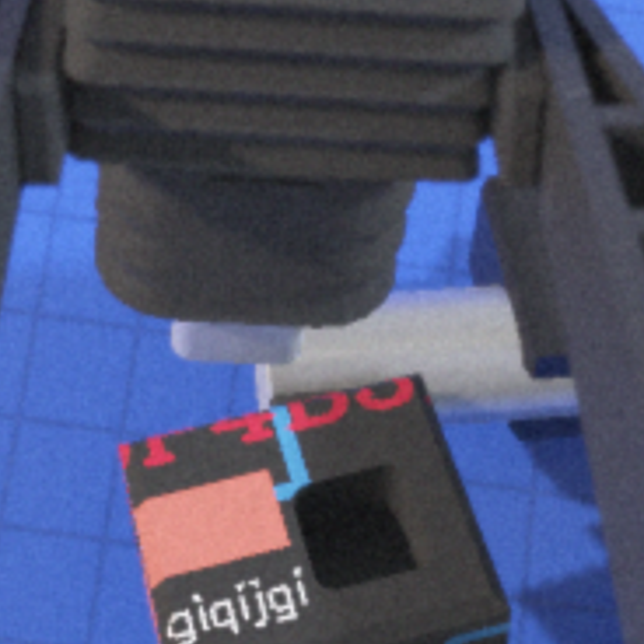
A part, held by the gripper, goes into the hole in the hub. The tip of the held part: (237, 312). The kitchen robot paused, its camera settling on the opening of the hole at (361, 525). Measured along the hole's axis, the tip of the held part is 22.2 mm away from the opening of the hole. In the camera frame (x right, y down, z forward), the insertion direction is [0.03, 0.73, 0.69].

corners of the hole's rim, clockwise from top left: (287, 488), (400, 460), (437, 563), (319, 594)
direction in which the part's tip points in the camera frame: [-0.09, 0.70, 0.70]
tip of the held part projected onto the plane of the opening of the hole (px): (249, 461)
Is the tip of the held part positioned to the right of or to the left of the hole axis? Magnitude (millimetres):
9.6 mm left
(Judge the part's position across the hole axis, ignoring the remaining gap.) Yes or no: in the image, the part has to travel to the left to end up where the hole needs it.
No
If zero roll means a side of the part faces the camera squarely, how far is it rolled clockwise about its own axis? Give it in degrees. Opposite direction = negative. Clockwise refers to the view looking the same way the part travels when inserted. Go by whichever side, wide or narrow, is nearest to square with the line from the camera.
-5
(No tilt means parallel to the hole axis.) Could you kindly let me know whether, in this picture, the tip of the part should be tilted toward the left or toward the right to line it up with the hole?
The tip should be tilted toward the right.
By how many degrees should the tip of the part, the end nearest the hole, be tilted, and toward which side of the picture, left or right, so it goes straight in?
7° to the right
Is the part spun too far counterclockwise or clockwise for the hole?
Clockwise
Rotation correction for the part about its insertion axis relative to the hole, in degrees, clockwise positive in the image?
-15
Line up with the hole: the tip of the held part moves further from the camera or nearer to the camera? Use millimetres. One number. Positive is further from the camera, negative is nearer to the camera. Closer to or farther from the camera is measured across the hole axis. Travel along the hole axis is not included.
-6.9
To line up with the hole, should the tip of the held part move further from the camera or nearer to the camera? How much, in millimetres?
6.9 mm nearer
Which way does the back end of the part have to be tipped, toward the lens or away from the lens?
Away from the lens
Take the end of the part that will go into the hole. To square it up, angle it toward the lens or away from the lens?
Toward the lens
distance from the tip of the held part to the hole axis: 11.8 mm
